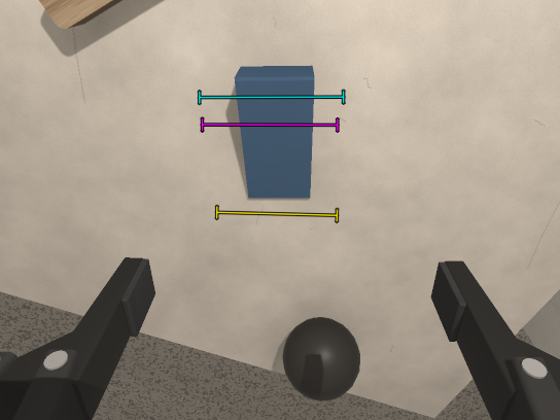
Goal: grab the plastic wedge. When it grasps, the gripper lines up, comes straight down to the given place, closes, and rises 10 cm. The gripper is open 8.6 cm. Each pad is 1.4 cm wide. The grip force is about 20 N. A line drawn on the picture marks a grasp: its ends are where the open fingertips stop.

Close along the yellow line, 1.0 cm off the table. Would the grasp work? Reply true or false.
false
